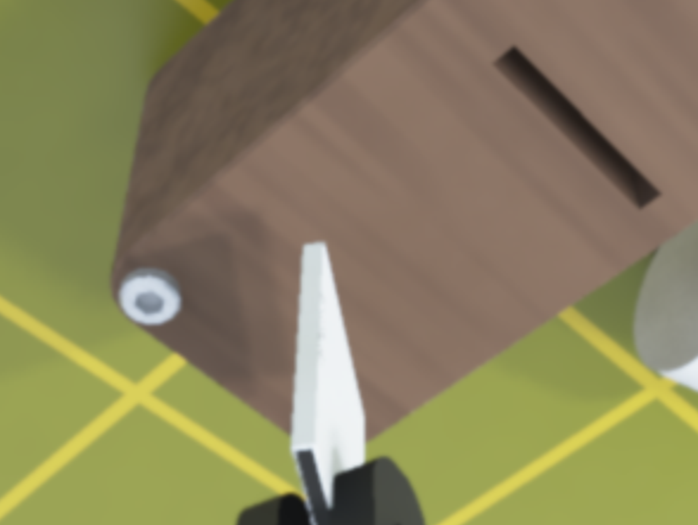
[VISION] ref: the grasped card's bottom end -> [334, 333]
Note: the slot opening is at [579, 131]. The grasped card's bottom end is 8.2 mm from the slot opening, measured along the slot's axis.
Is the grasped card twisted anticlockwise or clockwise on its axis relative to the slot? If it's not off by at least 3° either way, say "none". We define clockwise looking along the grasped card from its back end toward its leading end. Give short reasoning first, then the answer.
Across its leading end, its midline runs from [325, 335] to [344, 332]
Matched to the slot, that would run from [327, 339] to [341, 328]
So it's rolled about 34° clockwise
Answer: Clockwise
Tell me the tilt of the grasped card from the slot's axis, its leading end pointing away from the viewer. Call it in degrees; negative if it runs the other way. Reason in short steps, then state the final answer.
Leading end at [334, 333]
20 mm back along its center line: [331, 456]
If it were straight, that would be at [333, 465]
The difference has a component of 8.9 px toward the viewer
At about 7.12 px/mm, that's 8.9 / 7.12 = 1.2 mm
Its back end leans asin(1.2 / 20) = 3° that way, so its leading end points away from the viewer
Answer: 3
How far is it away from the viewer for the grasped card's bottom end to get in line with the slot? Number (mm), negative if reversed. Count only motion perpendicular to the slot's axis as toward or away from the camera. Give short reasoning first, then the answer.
Leading end at [334, 333], slot at [579, 131]
Gap along the axis ≈ 8.2 mm
Pushed straight in, it lands at [335, 286]
Its miss has a component of 130.1 px away from the viewer
Scale that way ≈ 7.51 px/mm
Offset = 130.1 / 7.51 = 17.3 mm
Answer: -17.3
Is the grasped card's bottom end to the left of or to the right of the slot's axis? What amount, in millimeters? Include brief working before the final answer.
Leading end at [334, 333], slot at [579, 131]
Gap along the axis ≈ 8.2 mm
Pushed straight in, it lands at [335, 286]
Its miss has a component of 256.8 px to the left
Scale that way ≈ 9.25 px/mm
Offset = 256.8 / 9.25 = 27.8 mm
Answer: 27.8 mm left
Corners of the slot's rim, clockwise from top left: [491, 63], [514, 44], [662, 194], [639, 210]
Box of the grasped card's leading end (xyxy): [303, 241, 362, 417]
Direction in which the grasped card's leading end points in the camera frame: [0.02, -0.65, 0.76]
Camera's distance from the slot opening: 15.5 cm
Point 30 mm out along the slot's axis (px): [619, 318]
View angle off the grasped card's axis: 37°
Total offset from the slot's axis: 32.7 mm
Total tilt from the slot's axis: 4°
